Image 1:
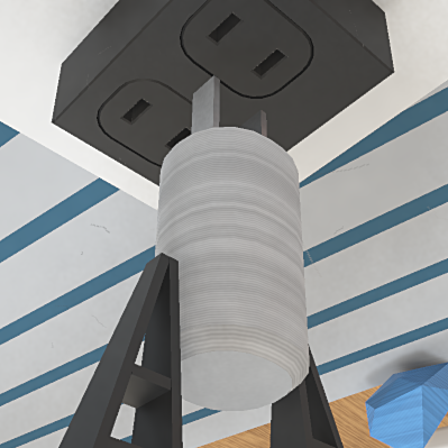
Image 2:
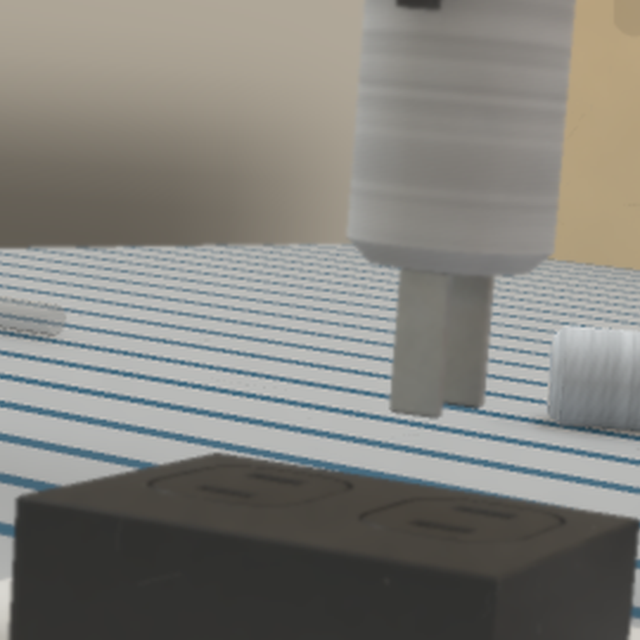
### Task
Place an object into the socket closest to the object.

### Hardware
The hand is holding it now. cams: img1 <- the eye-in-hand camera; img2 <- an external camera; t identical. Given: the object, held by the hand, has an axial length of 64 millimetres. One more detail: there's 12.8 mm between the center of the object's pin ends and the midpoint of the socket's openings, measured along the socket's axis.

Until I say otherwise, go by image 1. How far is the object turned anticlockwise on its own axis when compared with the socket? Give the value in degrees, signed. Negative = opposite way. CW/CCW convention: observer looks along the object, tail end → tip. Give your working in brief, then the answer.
Across its tip, its midline runs from [203, 83] to [255, 120]
Matched to the socket, that would run from [203, 83] to [255, 120]
So it's rolled about 0°
Answer: 0
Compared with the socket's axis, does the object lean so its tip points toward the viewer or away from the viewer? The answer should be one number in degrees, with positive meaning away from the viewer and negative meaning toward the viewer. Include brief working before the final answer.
If it were straight, the object would be seen about 42° from end-on
It's seen about 42° from end-on
Its tail end leans 42 - 42 = 0°
Answer: 0
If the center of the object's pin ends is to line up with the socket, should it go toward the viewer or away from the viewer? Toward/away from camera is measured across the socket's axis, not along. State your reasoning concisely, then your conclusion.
Image 1: tip at [230, 102], socket at [247, 47]
Image 2: tip at [437, 410], socket at [463, 519]
Let g be the gap along the axis, d the offset away from image 1's camera, and s the offset to the right in image 1
s ≈ -3.6 mm
In image 1 it looks 10.5 mm out along the axis: 0.62 g + 0.79 d + 0.01 s = 10.5
In image 2 it looks 13.0 mm out along the axis: 0.98 g - 0.06 d - 0.17 s = 13.0
Solving: g = 12.8 mm, d = 3.3 mm
Answer: Toward
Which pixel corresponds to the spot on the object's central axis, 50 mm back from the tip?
[229, 308]
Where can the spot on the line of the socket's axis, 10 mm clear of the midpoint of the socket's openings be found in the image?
[247, 79]
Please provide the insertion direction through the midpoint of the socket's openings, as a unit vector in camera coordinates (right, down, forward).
[0.00, -0.85, 0.53]
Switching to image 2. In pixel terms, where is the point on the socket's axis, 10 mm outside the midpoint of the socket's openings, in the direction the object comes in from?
[470, 438]
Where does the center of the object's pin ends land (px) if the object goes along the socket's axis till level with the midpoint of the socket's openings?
[429, 513]
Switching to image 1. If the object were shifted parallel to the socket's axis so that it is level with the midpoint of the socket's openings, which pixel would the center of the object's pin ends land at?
[230, 60]
